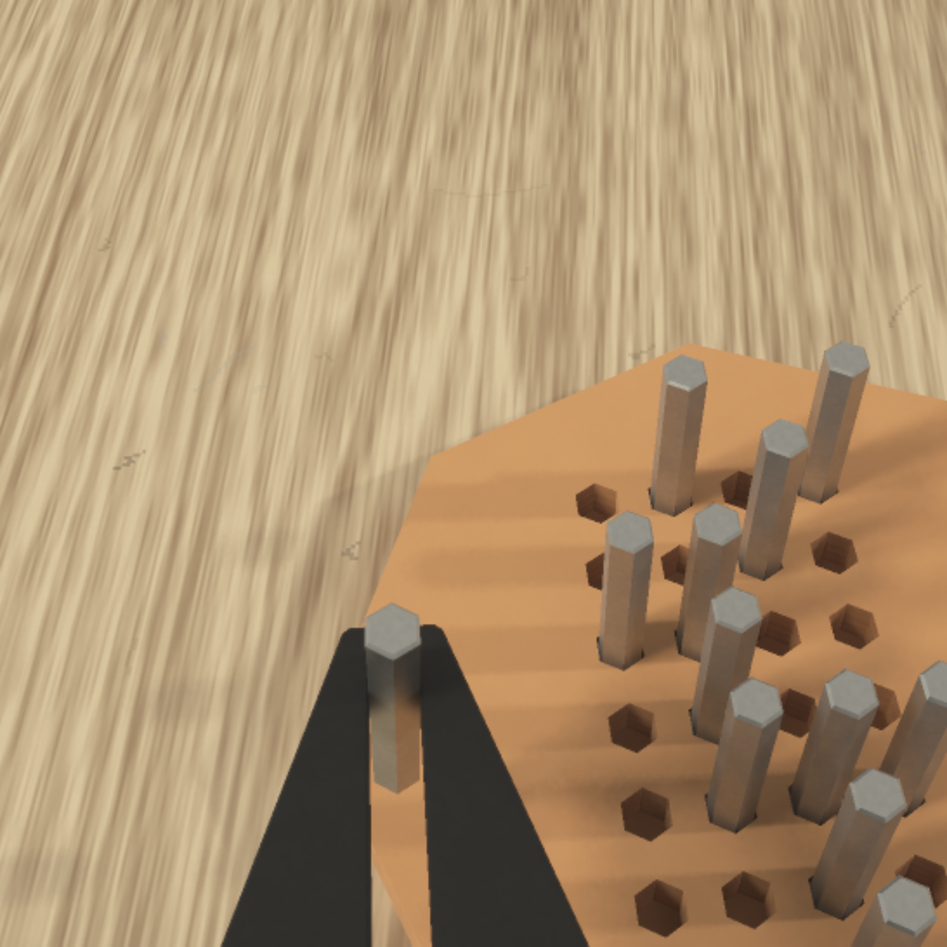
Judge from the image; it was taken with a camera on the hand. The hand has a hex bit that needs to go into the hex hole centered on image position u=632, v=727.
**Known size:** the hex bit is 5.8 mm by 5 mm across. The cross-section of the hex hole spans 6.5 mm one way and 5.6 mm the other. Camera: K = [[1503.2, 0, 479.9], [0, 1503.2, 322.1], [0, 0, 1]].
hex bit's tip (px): [396, 769]
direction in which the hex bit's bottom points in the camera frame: [-0.03, 0.60, 0.80]
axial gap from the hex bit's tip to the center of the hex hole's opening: 15 mm
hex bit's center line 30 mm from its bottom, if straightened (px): [372, 638]

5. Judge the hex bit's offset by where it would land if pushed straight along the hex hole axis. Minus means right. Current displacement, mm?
27 mm

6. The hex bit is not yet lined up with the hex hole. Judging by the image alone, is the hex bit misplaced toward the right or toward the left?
Toward the left

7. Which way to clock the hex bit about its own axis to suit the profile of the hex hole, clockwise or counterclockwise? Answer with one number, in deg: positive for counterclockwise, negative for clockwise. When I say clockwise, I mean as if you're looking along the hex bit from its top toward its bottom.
1

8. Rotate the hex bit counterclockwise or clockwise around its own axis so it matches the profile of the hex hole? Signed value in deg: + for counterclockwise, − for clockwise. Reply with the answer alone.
1

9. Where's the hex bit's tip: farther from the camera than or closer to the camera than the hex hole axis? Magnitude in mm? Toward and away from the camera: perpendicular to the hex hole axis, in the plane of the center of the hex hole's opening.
closer, 11 mm

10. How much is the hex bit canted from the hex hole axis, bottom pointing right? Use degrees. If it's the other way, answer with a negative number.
-4

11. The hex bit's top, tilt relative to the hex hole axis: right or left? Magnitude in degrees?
right, 4 deg

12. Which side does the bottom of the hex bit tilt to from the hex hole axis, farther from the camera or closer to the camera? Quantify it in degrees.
farther, 3 deg

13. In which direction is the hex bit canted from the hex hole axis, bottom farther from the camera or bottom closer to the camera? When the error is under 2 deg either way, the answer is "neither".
farther
